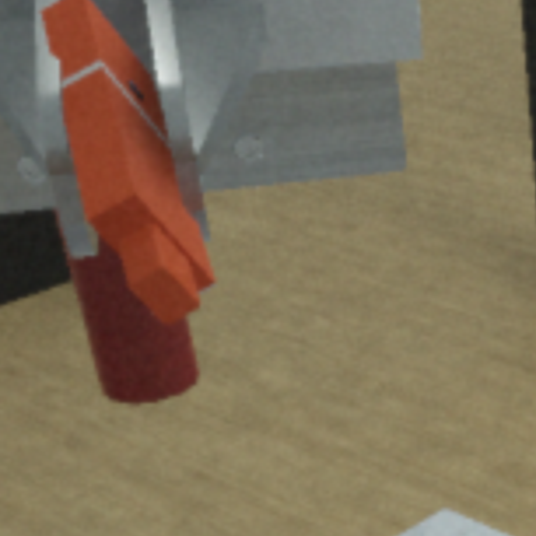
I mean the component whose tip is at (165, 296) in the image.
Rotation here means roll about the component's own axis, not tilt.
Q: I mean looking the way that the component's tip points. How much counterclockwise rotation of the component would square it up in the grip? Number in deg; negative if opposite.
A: +25

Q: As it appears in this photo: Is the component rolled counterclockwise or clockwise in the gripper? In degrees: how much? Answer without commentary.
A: Counterclockwise, 25°
